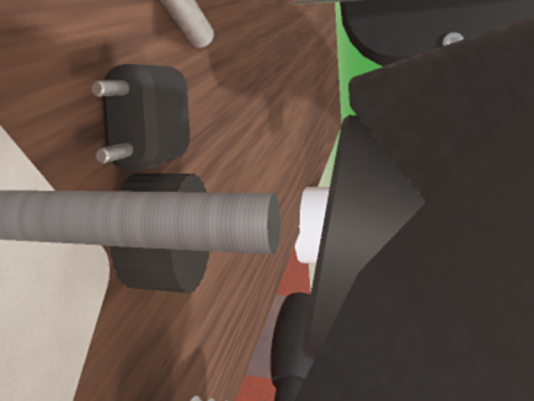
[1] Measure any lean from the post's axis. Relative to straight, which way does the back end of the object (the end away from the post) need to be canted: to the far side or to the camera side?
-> Camera side
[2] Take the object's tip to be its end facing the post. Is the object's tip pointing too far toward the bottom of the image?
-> No
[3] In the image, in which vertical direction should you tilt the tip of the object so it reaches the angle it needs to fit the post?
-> Down
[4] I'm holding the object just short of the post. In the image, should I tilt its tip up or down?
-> Down
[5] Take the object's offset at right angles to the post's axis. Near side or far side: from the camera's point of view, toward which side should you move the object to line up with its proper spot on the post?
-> Near side
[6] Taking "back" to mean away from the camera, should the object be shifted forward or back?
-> forward
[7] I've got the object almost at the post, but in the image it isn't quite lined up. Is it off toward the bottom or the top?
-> bottom
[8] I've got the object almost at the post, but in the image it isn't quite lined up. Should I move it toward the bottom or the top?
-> top
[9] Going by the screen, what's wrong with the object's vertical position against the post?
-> It's low
